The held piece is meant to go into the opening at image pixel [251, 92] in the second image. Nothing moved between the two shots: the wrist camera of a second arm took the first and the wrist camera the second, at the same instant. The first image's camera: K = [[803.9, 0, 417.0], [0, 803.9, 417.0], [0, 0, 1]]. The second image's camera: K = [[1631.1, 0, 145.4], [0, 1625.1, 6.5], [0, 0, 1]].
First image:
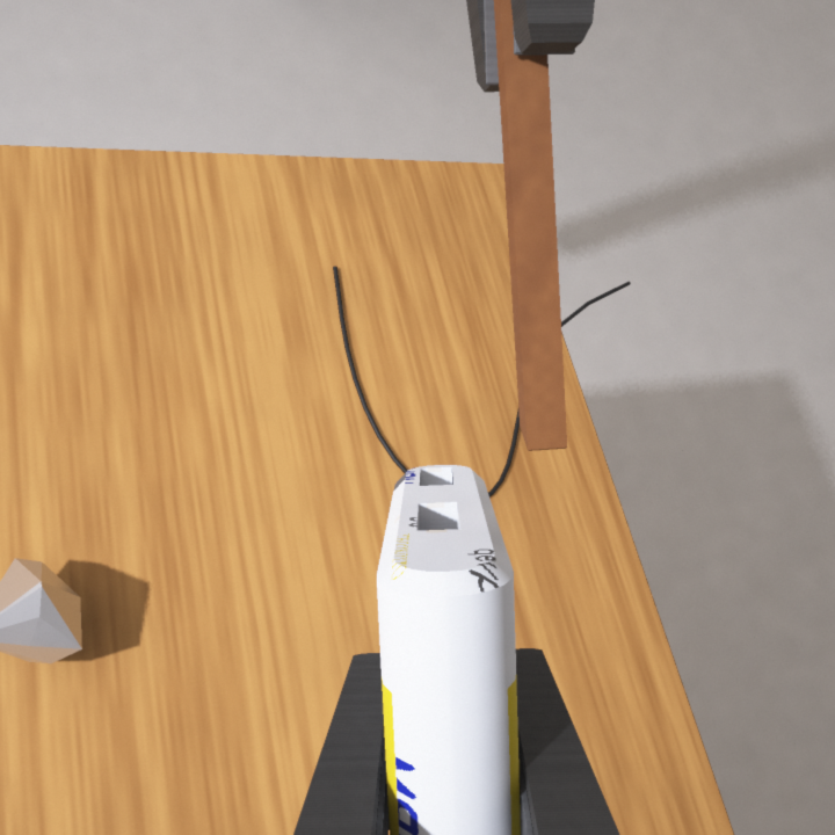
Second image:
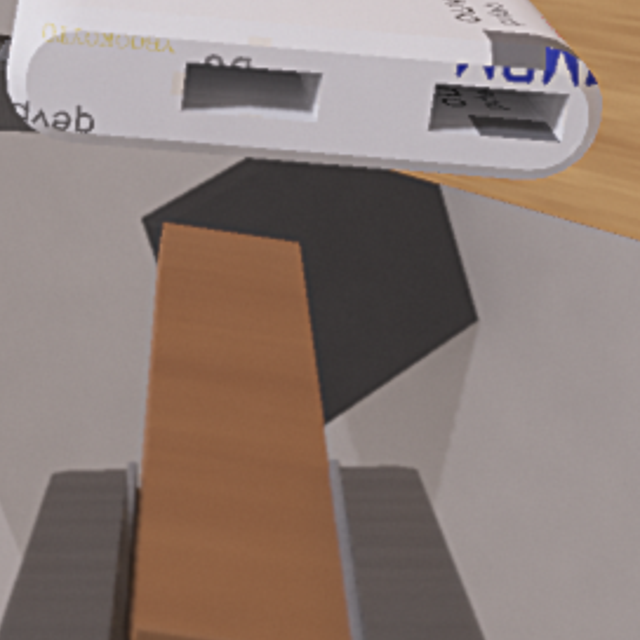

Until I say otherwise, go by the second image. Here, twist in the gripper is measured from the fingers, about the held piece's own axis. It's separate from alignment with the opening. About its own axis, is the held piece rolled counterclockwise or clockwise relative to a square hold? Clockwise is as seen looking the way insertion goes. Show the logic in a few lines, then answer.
Across its tip, its midline runs from (160, 243) to (294, 264)
Square in the fingers, that would run from (159, 255) to (295, 252)
So it's rolled about 10° clockwise
Answer: Clockwise
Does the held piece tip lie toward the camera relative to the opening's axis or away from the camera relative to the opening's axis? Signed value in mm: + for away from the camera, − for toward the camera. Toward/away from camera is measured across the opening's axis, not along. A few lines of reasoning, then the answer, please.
The second image: tip at (227, 254), opening at (251, 92)
The first image: tip at (542, 437), opening at (438, 515)
Let g be the gap along the axis, d the offset away from the second image's camera, and s the offset to the right in the second image
s ≈ -6.2 mm
In the second image it looks 16.5 mm out along the axis: 0.35 g + 0.93 d + 0.04 s = 16.5
In the first image it looks 10.3 mm out along the axis: 0.97 g + 0.07 d + 0.24 s = 10.3
Solving: g = 11.2 mm, d = 13.8 mm
Answer: 13.8
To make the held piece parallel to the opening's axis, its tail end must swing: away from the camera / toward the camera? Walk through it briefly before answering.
If it were straight, the held piece would be seen about 26° from end-on
It's seen about 23° from end-on
Its tail end leans 26 - 23 = 3° toward the camera, so its tip points away from the camera
Answer: Away
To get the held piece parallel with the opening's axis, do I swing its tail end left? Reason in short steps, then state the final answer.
Tip at (227, 254)
50 mm back along its center line: (234, 502)
If it were straight, that would be at (273, 529)
The difference has a component of 32.7 px left
At about 12.65 px/mm, that's 32.7 / 12.65 = 2.6 mm
Its tail end leans asin(2.6 / 50) = 3° that way, so its tip points right
Answer: No
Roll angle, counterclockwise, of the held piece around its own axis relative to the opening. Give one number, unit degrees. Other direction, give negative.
-3
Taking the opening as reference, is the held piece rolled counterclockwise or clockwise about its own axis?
Clockwise
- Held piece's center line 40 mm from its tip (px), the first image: (525, 138)
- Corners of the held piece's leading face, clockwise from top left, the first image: (519, 427), (555, 425), (567, 448), (527, 451)
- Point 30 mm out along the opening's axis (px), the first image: (429, 305)
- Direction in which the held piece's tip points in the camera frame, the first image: [0.08, 0.98, 0.19]
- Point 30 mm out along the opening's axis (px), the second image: (279, 200)
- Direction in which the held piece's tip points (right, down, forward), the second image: [0.04, -0.25, 0.97]
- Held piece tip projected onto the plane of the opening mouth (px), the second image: (220, 212)
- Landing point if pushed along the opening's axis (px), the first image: (543, 514)
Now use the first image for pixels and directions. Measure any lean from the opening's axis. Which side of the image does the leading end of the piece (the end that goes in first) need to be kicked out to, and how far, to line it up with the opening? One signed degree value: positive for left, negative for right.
2°
